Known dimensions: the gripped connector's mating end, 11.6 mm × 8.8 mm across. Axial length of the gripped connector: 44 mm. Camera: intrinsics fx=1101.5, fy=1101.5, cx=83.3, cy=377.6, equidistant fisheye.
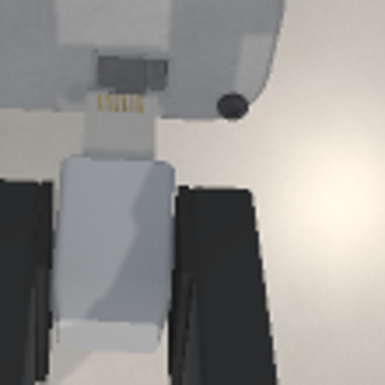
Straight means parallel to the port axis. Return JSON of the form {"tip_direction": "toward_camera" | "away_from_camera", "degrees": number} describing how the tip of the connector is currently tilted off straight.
{"tip_direction": "toward_camera", "degrees": 9}
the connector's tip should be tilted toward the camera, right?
no
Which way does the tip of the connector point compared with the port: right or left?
Right
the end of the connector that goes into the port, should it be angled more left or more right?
left
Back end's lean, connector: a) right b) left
b
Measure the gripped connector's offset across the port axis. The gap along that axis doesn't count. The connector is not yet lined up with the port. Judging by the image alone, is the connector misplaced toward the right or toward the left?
Toward the left
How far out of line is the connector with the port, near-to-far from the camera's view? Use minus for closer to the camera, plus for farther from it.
+3.1 mm
